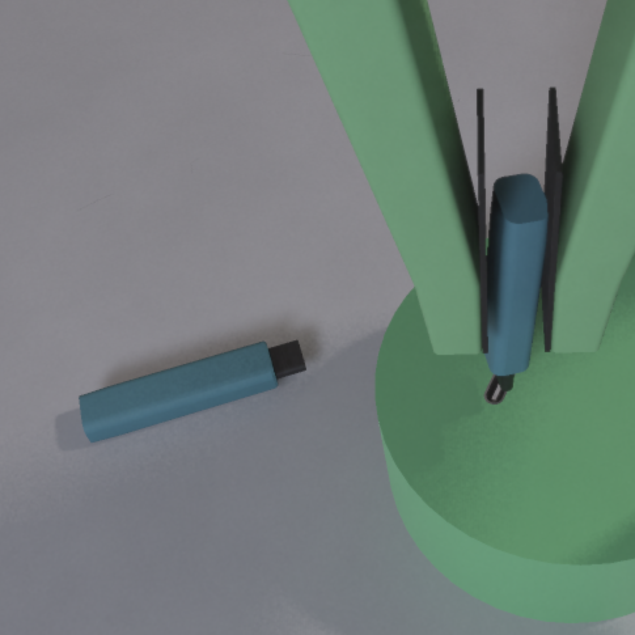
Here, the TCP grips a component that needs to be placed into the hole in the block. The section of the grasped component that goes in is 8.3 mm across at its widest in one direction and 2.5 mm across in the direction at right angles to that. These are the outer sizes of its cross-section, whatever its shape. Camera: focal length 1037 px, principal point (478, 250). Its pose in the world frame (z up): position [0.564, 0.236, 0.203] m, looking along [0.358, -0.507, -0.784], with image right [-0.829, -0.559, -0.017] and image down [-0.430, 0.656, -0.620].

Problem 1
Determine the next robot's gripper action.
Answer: Tilt the component's top 3° left, pivoting on its bottom. Turn it 38° clockwise, as seen from its top. Shift the component 1.4 mm to the far side. Then guide it straight in.
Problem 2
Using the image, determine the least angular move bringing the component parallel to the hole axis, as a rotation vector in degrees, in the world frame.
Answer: [-3, 2, 0]
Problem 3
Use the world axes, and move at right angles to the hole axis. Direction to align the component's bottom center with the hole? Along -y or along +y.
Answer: -y
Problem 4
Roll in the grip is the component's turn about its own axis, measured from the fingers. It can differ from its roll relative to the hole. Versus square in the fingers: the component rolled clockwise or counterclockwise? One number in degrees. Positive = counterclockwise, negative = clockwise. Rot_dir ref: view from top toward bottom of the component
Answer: +14
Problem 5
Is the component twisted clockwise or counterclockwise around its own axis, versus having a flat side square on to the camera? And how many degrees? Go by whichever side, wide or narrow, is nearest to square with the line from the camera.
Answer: 21° counterclockwise
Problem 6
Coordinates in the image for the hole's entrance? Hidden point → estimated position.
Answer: (500, 383)
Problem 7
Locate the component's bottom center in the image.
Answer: (502, 373)
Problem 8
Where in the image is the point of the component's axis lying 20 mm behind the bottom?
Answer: (509, 310)
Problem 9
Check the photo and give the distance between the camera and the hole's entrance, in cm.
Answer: 20.2 cm
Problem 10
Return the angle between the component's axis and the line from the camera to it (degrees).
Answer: 33
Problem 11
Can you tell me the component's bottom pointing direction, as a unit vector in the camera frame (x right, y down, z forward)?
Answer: [-0.04, 0.64, 0.77]
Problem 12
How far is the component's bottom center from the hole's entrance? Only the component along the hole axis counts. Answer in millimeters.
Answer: 5.9 mm
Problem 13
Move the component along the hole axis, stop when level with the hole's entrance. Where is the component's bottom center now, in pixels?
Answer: (502, 389)
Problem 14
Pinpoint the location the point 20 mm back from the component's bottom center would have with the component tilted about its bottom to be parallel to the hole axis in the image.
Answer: (502, 312)
